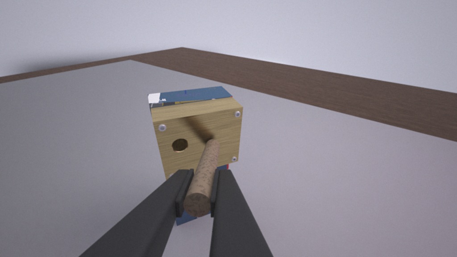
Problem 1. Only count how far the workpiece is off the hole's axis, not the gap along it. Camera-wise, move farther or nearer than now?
Nearer
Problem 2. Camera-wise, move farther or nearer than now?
Nearer
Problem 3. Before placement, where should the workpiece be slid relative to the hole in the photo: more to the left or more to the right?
It should be slid more to the left.
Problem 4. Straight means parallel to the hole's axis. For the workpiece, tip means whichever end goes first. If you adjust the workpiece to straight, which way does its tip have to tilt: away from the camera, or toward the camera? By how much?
Toward the camera, 27 degrees
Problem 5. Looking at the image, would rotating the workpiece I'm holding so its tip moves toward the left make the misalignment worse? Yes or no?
No
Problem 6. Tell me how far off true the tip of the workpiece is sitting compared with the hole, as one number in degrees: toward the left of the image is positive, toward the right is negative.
-17°
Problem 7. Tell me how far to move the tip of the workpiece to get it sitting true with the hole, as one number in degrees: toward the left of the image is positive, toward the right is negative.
17°
